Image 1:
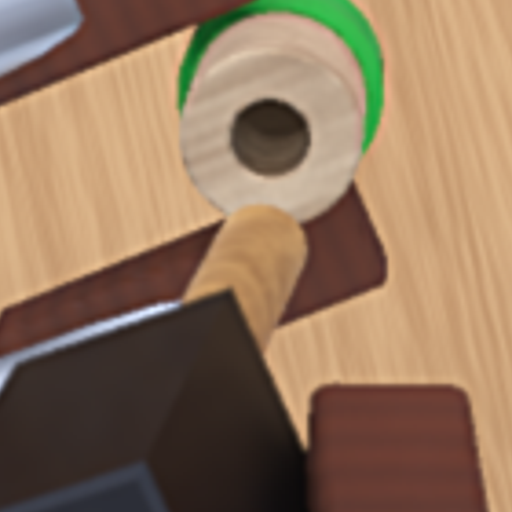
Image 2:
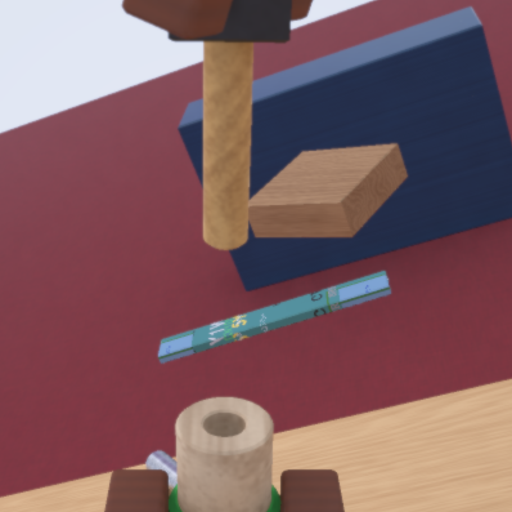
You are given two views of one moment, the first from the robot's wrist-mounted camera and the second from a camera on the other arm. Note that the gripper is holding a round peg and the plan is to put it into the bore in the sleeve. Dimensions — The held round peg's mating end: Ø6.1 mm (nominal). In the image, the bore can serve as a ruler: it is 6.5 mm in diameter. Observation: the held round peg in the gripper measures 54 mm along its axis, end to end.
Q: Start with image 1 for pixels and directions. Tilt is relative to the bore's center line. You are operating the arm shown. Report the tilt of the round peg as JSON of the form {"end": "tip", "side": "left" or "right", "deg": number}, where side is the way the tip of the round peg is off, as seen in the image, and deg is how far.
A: {"end": "tip", "side": "right", "deg": 6.5}
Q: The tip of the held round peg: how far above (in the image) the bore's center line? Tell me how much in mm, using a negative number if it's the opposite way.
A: 0
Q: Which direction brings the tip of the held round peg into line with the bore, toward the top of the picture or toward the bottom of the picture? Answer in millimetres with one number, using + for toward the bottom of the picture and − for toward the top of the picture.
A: 0
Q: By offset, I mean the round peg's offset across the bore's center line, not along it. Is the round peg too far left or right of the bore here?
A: right
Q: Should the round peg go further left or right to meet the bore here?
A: left
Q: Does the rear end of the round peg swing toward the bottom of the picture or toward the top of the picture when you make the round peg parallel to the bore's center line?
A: up
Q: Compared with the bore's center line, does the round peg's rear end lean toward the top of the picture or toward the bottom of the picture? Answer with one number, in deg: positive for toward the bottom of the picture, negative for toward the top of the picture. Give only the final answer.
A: 3.7
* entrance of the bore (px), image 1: (270, 139)
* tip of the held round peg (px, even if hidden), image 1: (264, 243)
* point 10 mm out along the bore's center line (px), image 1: (262, 172)
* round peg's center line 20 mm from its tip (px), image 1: (207, 358)
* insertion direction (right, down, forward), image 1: [0.09, -0.15, 0.98]
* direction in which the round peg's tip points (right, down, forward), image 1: [0.20, -0.21, 0.96]
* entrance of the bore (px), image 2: (224, 422)
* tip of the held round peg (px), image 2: (225, 240)
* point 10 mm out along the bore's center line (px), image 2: (224, 365)
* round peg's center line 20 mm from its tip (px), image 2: (227, 104)
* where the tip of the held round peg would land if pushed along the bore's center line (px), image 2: (225, 418)
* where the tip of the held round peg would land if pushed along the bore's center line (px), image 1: (285, 134)
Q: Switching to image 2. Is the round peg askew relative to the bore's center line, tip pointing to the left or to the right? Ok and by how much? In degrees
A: left, 0.7 degrees
